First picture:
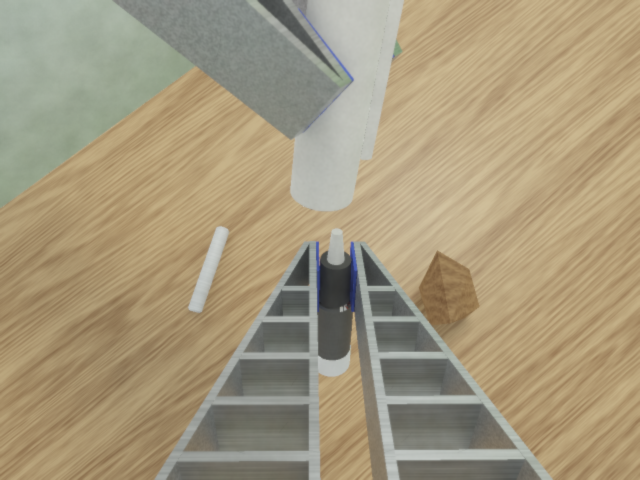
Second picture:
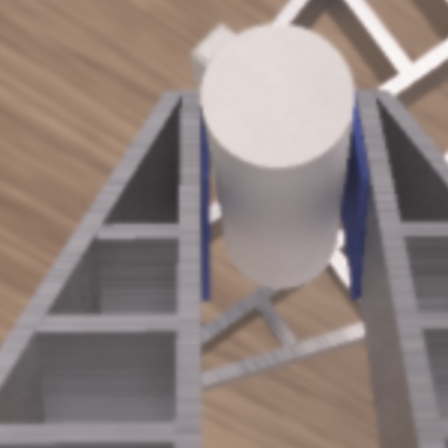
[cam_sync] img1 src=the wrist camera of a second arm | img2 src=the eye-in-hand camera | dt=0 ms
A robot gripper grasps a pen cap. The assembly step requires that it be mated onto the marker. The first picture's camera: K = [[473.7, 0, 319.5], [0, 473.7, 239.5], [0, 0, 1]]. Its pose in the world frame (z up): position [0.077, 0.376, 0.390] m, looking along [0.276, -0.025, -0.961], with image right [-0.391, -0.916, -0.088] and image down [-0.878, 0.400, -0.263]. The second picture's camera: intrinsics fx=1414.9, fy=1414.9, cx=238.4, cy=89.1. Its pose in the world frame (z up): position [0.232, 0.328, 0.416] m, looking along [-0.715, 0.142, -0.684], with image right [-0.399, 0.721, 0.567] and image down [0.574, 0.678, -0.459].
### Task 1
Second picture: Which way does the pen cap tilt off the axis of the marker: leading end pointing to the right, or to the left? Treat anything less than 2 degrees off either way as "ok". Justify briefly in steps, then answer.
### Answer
Leading end at x=281, y=233
30 mm back along its center line: x=279, y=155
If it were straight, that would be at x=295, y=178
The difference has a component of 16.6 px to the left
At about 9.69 px/mm, that's 16.6 / 9.69 = 1.7 mm
Its back end leans asin(1.7 / 30) = 3° that way, so its leading end points to the right
Answer: Right
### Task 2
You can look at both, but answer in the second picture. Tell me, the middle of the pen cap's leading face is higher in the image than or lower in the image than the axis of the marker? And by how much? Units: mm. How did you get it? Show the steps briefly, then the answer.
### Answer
Leading end at x=281, y=233, marker at x=139, y=310
Gap along the axis ≈ 24.7 mm
Pushed straight on, it lands at x=272, y=266
Its miss has a component of 45.1 px toward the top of the picture
Scale that way ≈ 7.18 px/mm
Offset = 45.1 / 7.18 = 6.3 mm
Answer: 6.3 mm higher
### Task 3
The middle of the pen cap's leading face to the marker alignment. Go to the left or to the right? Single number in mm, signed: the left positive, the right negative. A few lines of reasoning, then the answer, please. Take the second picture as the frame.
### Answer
Leading end at x=281, y=233, marker at x=139, y=310
Gap along the axis ≈ 24.7 mm
Pushed straight on, it lands at x=272, y=266
Its miss has a component of 131.7 px to the right
Scale that way ≈ 7.19 px/mm
Offset = 131.7 / 7.19 = 18.3 mm
Answer: 18.3
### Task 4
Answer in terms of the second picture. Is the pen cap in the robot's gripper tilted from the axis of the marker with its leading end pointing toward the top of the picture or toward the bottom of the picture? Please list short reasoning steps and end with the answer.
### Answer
Leading end at x=281, y=233
30 mm back along its center line: x=279, y=155
If it were straight, that would be at x=295, y=178
The difference has a component of 23.1 px toward the top of the picture
At about 9.45 px/mm, that's 23.1 / 9.45 = 2.4 mm
Its back end leans asin(2.4 / 30) = 5° that way, so its leading end points toward the bottom of the picture
Answer: Down
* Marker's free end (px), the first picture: x=337, y=231
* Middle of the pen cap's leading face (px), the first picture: x=321, y=194
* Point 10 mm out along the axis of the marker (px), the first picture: x=338, y=202
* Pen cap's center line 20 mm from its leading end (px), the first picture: x=333, y=109
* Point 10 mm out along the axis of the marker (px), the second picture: x=136, y=300
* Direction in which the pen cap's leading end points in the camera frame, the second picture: [0.03, 0.36, 0.93]
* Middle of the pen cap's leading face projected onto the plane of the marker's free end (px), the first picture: x=319, y=275
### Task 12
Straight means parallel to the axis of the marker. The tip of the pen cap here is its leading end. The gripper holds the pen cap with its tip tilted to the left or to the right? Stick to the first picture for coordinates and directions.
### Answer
The tip is tilted to the left.
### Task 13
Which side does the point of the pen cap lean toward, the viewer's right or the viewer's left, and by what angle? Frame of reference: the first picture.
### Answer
The viewer's left, 6°
